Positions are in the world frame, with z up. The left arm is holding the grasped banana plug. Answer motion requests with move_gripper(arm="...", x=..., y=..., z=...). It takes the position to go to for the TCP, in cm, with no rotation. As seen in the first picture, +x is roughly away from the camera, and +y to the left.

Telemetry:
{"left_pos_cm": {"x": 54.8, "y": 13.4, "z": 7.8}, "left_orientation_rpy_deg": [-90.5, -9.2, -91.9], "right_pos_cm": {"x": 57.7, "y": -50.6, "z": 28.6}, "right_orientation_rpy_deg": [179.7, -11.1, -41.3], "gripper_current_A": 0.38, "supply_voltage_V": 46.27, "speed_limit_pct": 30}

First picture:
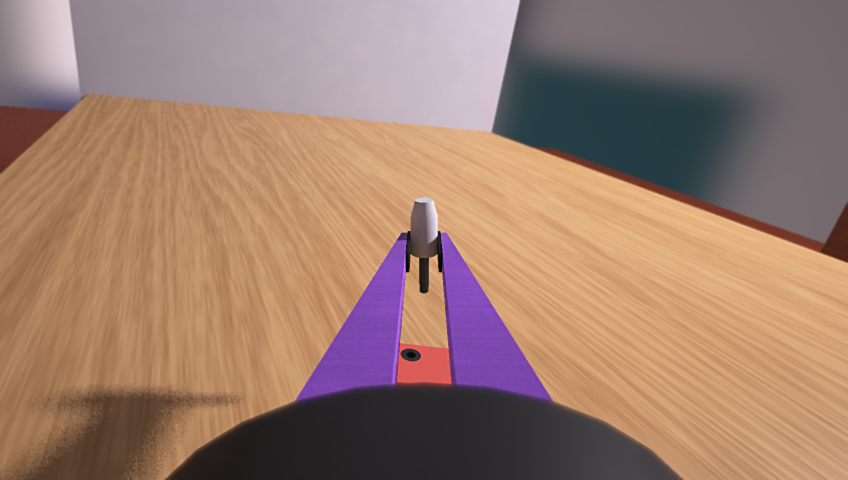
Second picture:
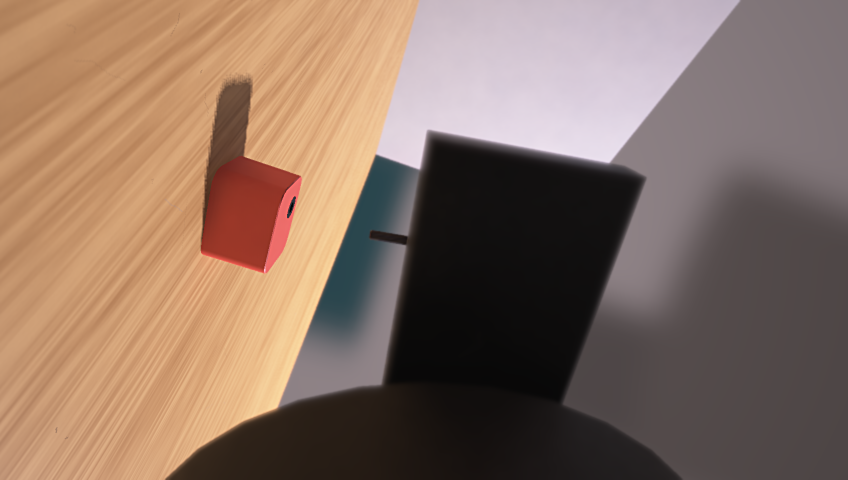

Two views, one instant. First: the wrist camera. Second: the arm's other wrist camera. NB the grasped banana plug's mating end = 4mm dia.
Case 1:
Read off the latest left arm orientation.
[-90.5, -9.2, -91.9]
